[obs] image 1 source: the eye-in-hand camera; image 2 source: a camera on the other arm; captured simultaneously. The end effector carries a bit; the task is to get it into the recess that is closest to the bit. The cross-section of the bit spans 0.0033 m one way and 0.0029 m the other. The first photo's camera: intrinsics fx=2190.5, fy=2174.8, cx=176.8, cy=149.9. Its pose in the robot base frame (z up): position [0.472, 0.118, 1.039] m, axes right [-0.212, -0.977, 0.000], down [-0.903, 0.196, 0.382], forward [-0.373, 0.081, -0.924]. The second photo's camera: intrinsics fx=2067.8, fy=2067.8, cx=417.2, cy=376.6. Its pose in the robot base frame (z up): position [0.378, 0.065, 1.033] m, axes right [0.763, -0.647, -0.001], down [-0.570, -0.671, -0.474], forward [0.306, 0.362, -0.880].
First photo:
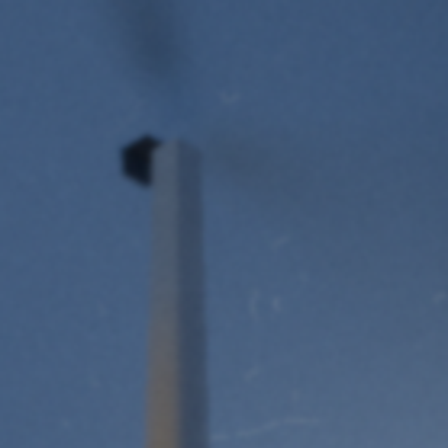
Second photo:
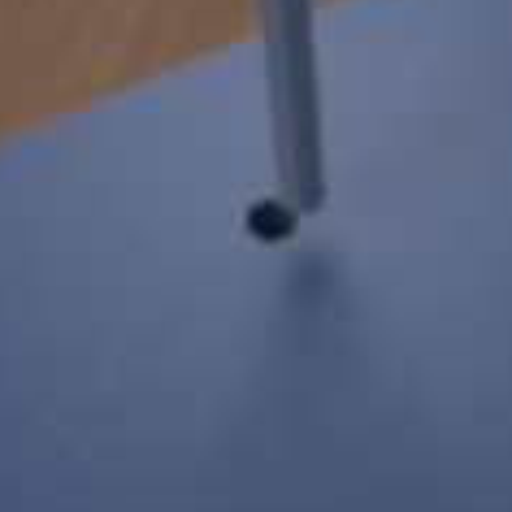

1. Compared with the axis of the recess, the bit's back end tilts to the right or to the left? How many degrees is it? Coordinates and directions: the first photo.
0 deg
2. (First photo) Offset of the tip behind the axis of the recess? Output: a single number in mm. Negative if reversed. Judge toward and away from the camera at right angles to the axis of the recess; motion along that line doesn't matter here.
-1.8
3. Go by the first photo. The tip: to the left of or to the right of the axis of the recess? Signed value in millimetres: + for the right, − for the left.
+1.8
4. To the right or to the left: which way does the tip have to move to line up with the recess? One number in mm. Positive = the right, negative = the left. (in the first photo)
-1.8
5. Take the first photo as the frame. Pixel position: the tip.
(177, 161)
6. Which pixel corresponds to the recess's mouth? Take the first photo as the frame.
(147, 161)
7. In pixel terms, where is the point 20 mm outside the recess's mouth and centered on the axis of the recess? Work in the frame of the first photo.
(143, 303)
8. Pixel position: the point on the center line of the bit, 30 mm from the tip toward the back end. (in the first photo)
(177, 400)
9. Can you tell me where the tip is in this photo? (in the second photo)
(303, 197)
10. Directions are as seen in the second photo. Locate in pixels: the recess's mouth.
(271, 219)
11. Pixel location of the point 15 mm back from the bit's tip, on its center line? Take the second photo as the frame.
(290, 61)
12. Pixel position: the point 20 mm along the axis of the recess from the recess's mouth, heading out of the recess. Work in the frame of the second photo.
(250, 40)
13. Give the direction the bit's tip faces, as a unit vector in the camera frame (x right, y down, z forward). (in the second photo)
[0.00, 0.47, 0.88]
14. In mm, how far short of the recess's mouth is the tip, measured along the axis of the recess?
4.0 mm
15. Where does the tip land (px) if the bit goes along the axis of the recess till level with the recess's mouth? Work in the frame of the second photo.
(306, 229)
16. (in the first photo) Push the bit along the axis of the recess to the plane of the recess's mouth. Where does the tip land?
(177, 136)
